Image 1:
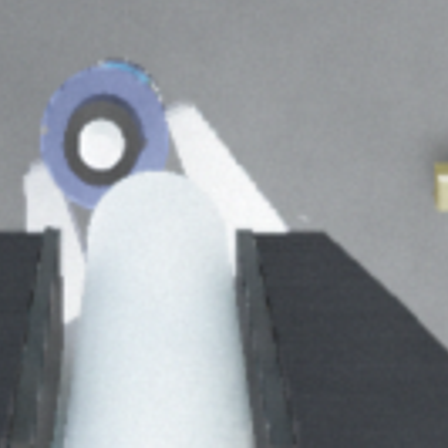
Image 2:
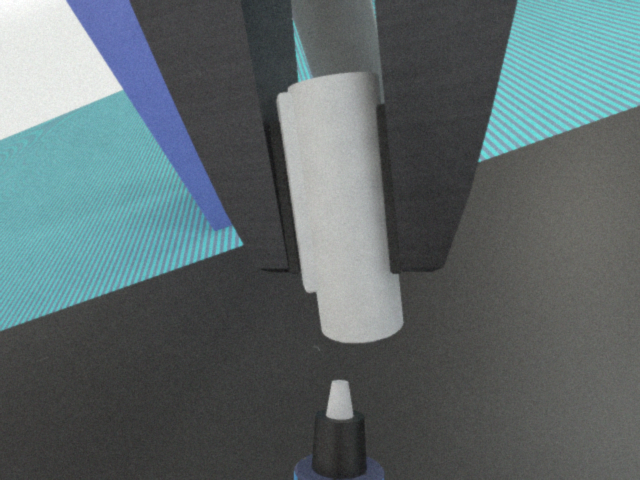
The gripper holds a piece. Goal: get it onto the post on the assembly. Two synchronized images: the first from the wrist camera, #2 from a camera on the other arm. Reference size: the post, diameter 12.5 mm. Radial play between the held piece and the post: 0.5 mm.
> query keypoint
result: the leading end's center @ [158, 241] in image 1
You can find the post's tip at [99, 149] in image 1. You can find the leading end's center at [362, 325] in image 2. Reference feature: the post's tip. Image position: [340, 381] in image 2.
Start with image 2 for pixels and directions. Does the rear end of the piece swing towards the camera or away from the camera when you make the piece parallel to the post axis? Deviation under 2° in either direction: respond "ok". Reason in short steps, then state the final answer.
If it were straight, the piece would be seen about 86° from end-on
It's seen about 66° from end-on
Its rear end leans 86 - 66 = 20° towards the camera, so its leading end points away from the camera
Final answer: Away
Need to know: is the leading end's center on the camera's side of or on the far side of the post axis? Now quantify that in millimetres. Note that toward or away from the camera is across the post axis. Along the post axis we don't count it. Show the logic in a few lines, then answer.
Leading end at [362, 325], post at [340, 381]
Gap along the axis ≈ 13.9 mm
Pushed straight on, it lands at [361, 393]
Its miss has a component of 11.1 px towards the camera
Scale that way ≈ 1.03 px/mm
Offset = 11.1 / 1.03 = 10.8 mm
Final answer: Camera's side, 10.8 mm
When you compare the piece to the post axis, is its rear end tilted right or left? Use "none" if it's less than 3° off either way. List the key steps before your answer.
Leading end at [362, 325]
30 mm back along its center line: [345, 183]
If it were straight, that would be at [362, 186]
The difference has a component of 18.0 px left
At about 4.81 px/mm, that's 18.0 / 4.81 = 3.7 mm
Its rear end leans asin(3.7 / 30) = 7° that way, so its leading end points right
Final answer: Left
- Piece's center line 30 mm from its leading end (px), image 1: [159, 432]
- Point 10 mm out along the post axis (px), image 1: [95, 156]
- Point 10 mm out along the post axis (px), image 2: [340, 337]
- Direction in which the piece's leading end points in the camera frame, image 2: [0.13, 0.97, 0.19]
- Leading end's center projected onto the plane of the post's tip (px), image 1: [156, 221]
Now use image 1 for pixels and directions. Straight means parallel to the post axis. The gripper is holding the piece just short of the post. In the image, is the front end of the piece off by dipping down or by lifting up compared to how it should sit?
up
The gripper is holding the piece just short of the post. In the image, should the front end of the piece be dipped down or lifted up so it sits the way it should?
down
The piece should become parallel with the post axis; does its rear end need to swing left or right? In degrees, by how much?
Right, 1°
